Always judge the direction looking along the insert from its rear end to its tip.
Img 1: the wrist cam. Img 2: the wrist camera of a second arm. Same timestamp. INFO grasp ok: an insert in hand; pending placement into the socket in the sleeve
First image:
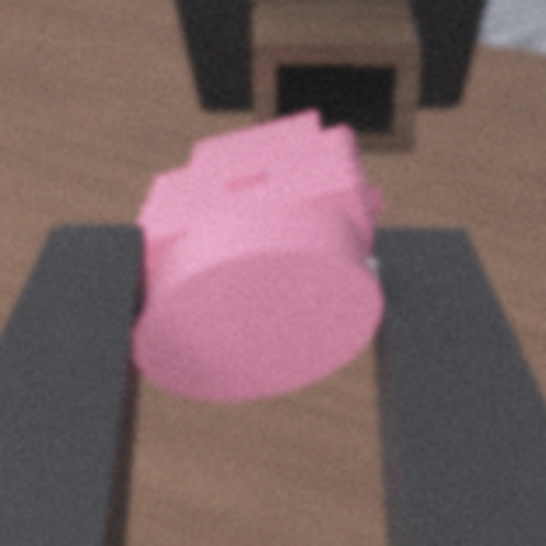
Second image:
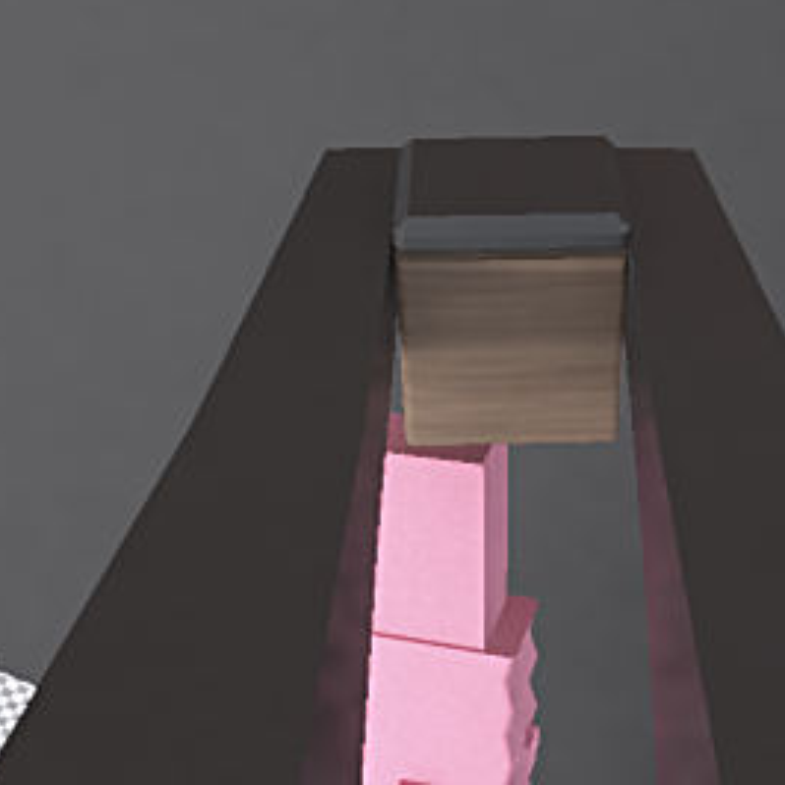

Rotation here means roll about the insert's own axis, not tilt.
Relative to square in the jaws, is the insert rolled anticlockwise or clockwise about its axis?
anticlockwise
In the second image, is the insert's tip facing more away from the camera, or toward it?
toward
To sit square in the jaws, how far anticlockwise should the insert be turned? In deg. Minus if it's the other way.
-16
